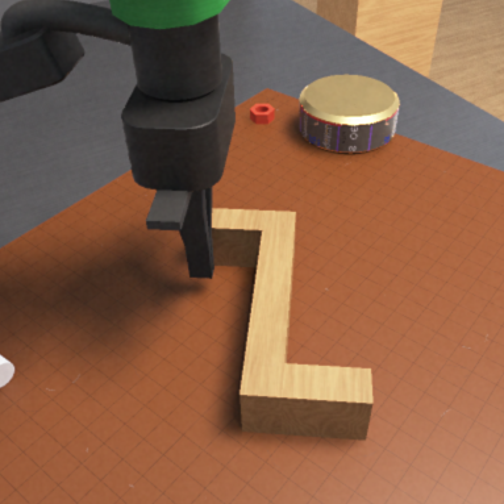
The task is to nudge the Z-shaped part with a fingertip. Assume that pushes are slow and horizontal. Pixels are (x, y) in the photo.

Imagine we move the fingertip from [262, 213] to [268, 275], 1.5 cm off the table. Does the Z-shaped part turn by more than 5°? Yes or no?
No
